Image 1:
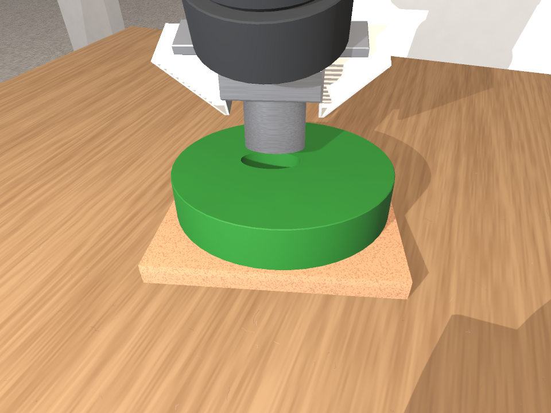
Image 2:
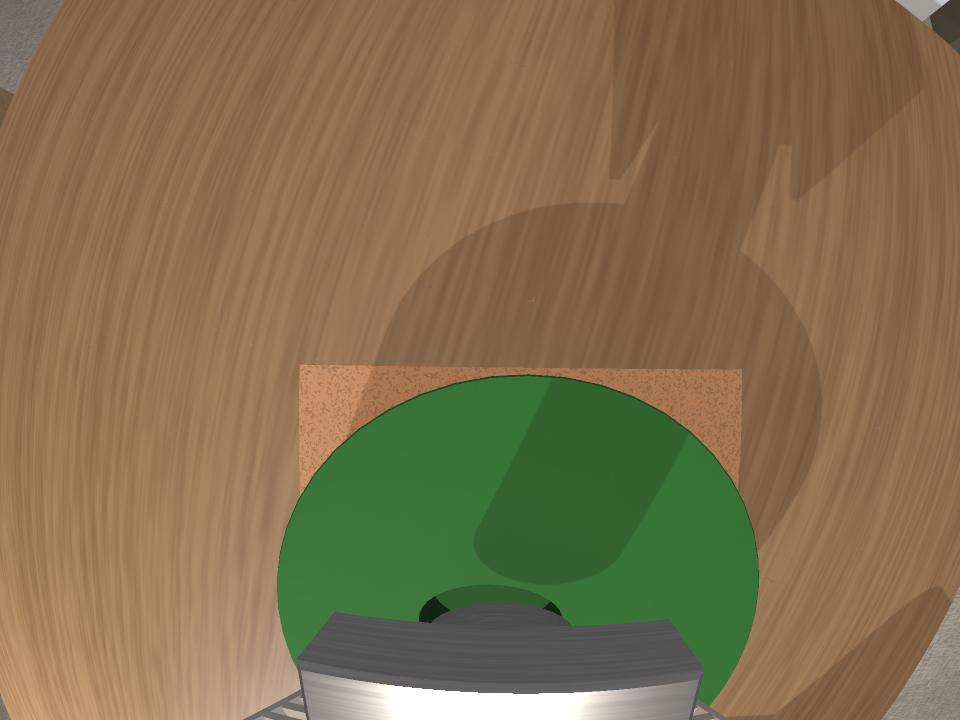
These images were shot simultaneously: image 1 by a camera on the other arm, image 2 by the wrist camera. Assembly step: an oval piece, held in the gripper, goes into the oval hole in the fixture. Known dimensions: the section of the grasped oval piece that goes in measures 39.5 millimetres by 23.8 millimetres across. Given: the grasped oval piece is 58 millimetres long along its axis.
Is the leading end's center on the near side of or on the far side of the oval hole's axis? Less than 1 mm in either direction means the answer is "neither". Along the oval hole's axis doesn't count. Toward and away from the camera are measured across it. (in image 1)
neither
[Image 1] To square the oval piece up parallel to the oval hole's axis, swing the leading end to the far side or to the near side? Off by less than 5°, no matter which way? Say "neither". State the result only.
neither
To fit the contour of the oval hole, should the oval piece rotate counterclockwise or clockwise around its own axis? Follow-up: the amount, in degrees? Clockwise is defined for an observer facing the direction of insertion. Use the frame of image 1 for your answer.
0°
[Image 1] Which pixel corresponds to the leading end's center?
(274,145)
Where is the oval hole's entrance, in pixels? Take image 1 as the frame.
(270,160)
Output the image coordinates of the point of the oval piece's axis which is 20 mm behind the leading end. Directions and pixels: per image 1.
(274,117)
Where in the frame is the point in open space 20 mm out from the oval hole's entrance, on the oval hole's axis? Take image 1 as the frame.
(270,132)
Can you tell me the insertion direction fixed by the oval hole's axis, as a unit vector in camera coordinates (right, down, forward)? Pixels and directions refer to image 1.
[0.01, 0.83, 0.56]
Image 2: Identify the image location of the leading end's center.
(501,641)
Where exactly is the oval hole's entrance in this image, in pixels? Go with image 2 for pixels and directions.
(490,623)
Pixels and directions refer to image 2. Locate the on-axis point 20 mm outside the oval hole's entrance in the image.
(487,660)
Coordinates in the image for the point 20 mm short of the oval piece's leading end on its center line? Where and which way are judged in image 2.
(499,685)
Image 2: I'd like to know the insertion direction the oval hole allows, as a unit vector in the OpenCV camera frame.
[0.06, 0.06, 1.00]
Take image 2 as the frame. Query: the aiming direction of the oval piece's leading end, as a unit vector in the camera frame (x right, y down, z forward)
[0.06, 0.06, 1.00]
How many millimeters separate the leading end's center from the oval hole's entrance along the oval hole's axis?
10.6 mm
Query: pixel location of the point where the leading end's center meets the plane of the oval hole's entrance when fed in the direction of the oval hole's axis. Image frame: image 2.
(501,622)
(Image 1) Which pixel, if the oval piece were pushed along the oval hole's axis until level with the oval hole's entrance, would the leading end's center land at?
(274,160)
